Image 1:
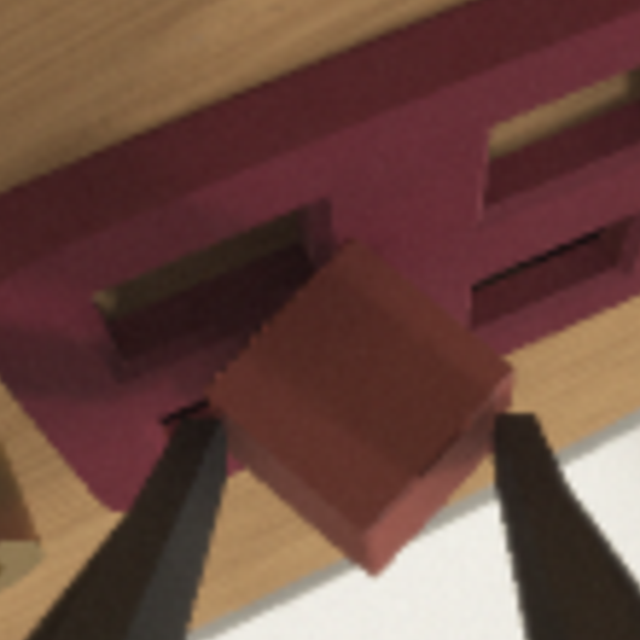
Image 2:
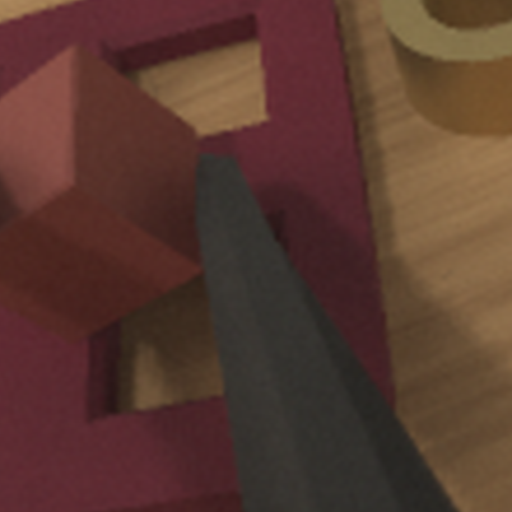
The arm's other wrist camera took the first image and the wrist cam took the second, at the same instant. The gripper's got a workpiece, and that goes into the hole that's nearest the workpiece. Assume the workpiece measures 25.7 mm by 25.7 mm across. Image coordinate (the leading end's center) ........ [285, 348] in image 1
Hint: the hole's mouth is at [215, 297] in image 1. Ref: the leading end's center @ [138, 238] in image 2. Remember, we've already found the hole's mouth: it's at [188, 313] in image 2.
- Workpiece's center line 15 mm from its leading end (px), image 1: [376, 425]

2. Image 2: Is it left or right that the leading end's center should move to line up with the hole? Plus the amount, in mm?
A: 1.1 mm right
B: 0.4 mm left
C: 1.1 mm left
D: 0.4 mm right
A
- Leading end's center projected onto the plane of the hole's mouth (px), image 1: [268, 309]
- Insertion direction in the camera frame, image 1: [-0.41, -0.85, 0.32]
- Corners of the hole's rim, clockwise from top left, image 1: [90, 303], [314, 208], [324, 292], [129, 375]
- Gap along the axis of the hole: 5.5 mm

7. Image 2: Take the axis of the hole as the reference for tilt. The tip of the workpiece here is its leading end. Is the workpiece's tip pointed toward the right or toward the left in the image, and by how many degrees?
Toward the right, 22.7°

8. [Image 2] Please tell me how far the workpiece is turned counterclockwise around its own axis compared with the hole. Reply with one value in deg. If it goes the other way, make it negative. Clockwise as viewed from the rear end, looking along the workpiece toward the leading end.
0.0

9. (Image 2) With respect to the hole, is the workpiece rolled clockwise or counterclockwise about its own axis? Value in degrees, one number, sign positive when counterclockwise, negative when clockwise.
0.0

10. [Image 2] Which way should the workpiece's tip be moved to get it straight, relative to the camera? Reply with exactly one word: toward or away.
away
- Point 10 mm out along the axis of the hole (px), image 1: [248, 371]
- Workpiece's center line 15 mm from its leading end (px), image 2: [63, 190]

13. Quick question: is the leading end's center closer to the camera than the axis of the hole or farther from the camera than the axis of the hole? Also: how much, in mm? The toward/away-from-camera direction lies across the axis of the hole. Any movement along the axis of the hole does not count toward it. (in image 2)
12.6 mm farther

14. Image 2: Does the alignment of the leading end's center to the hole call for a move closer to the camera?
Yes
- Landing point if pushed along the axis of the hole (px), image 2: [150, 260]
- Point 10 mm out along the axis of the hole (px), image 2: [166, 272]

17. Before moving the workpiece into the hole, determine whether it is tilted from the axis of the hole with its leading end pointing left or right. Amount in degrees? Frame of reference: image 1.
23.9° left

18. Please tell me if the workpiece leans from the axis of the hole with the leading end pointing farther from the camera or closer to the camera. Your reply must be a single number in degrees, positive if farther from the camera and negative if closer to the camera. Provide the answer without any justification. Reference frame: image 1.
0.5
